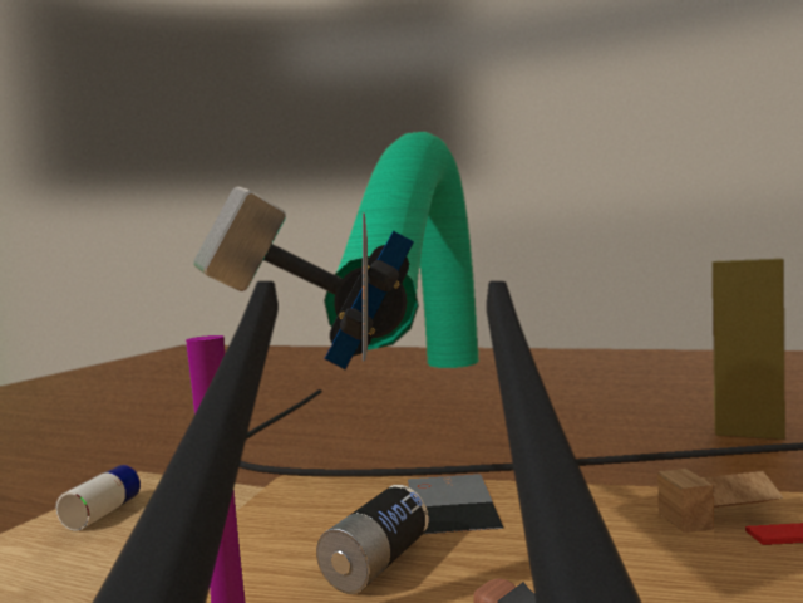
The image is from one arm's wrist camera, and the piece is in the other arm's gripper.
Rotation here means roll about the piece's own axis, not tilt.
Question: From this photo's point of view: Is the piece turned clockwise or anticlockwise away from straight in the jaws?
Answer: anticlockwise
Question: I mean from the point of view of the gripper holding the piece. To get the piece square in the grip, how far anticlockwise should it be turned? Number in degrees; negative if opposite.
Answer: +28
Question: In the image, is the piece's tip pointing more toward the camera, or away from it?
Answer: toward
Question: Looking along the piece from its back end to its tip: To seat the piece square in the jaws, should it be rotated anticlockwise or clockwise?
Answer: anticlockwise
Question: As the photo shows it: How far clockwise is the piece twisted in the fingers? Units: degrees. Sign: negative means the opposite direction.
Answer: -28
